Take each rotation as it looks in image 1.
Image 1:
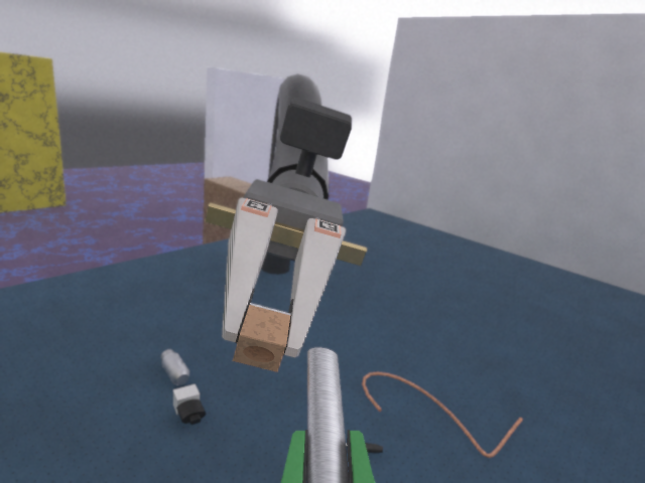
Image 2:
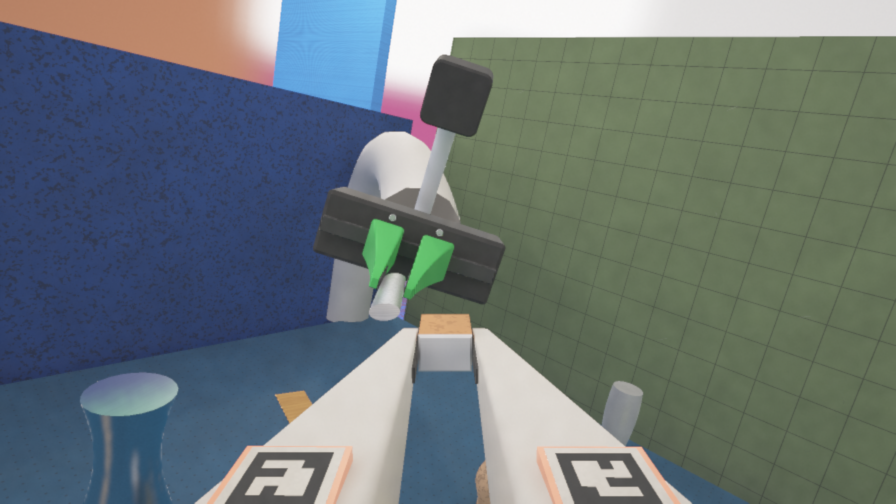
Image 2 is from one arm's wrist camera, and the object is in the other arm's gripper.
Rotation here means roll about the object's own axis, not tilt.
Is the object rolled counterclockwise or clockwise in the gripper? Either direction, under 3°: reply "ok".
Clockwise

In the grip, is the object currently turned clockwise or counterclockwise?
Clockwise
